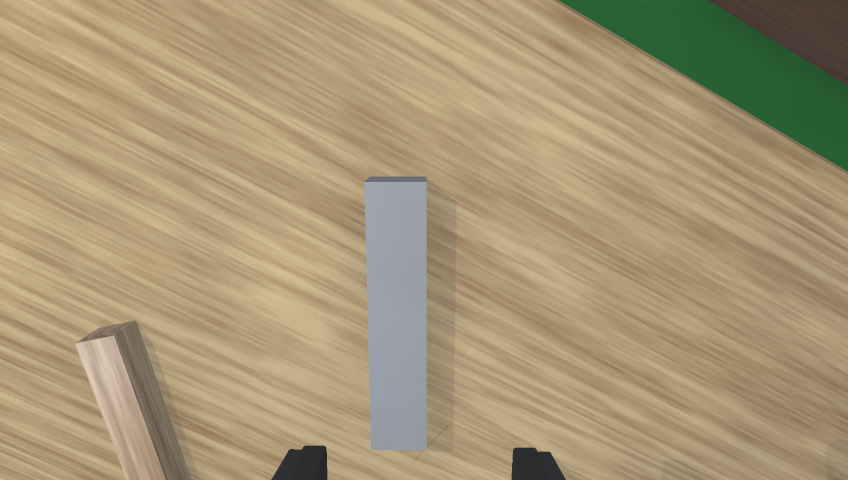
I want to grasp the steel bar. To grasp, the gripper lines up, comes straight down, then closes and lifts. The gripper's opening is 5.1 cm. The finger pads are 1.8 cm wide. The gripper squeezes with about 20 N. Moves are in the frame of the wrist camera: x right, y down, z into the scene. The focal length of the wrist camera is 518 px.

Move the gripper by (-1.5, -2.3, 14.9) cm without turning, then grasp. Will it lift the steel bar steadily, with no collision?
Yes.

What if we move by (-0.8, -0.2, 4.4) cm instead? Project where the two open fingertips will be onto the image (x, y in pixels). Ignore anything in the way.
(329, 418) and (469, 419)

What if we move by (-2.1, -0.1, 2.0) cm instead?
(272, 446) and (433, 447)

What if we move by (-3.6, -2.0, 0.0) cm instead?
(197, 408) and (380, 410)

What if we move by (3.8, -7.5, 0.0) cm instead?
(465, 210) and (648, 212)
